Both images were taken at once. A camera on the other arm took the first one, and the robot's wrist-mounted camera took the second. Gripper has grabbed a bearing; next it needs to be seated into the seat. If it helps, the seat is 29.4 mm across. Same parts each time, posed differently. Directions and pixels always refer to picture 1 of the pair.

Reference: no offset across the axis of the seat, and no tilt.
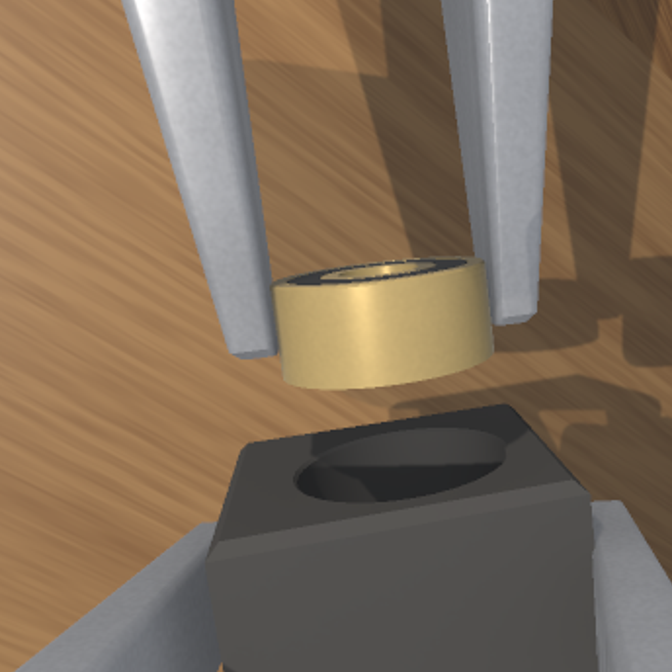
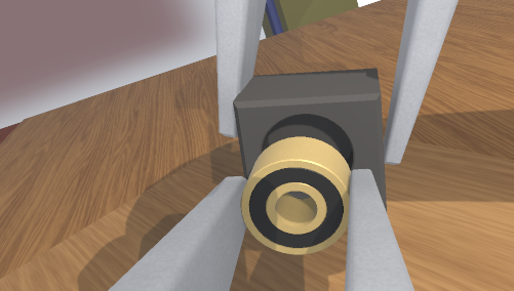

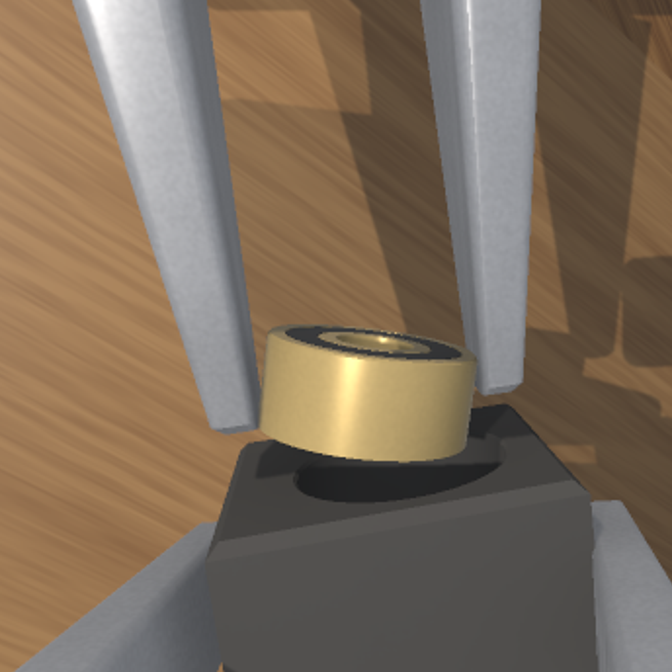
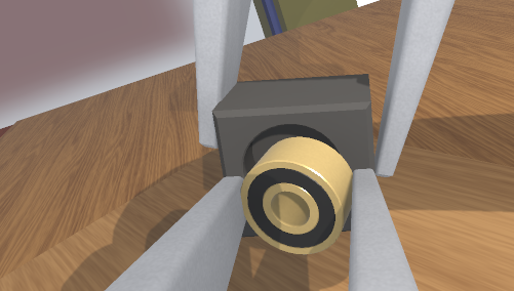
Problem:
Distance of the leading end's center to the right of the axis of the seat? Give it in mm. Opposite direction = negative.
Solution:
-5

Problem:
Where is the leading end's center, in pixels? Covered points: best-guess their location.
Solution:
[363, 430]

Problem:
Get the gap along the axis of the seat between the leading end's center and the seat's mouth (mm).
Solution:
5

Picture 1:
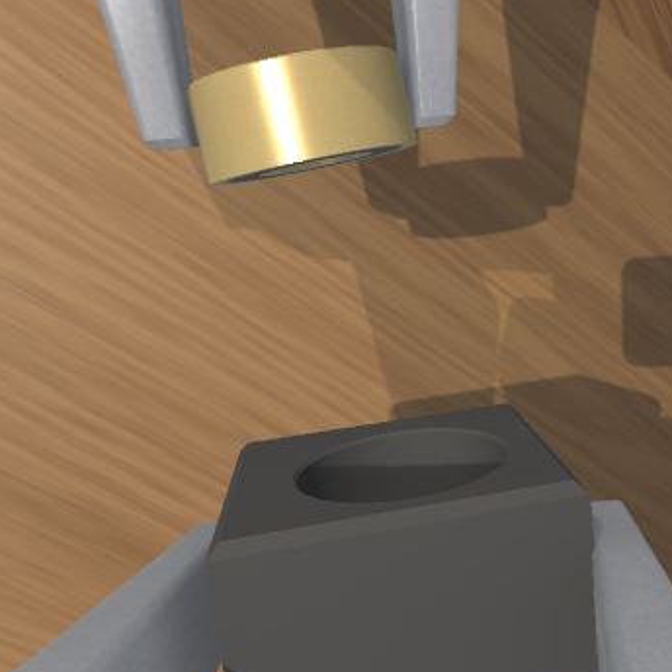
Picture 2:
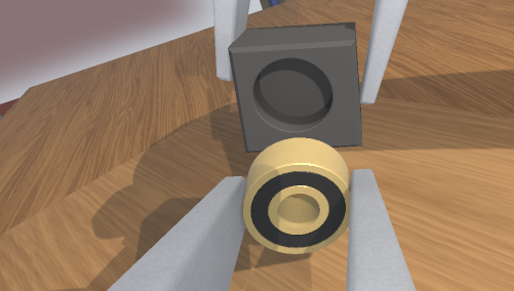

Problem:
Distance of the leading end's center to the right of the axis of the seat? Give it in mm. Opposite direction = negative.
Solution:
-7

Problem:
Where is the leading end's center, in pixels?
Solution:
[316, 164]

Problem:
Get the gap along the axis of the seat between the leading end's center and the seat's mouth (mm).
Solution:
42

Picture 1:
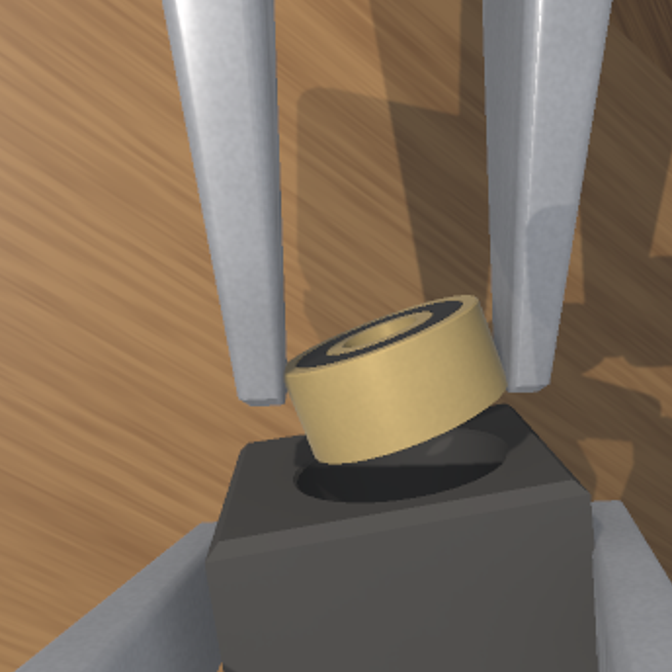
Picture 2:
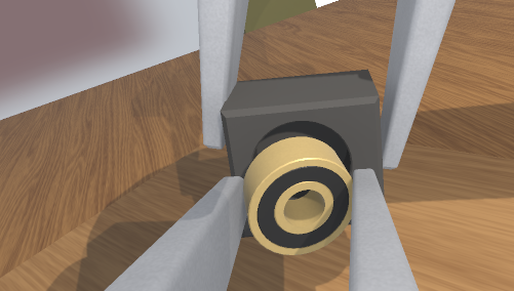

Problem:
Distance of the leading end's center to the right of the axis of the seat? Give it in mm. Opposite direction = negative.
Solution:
2

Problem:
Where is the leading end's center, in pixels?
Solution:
[411, 414]

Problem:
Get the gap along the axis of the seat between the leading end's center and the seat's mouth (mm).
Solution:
6

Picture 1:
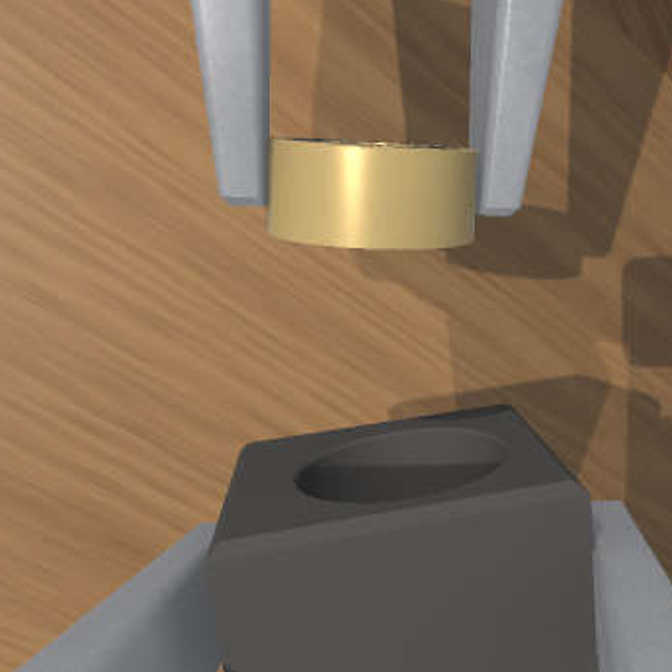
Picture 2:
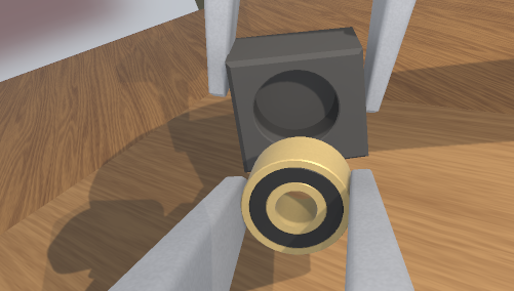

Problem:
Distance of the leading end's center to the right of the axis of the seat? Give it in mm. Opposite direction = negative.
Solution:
0

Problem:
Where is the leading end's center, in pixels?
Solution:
[372, 234]

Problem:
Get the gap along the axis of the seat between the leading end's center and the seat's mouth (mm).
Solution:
32
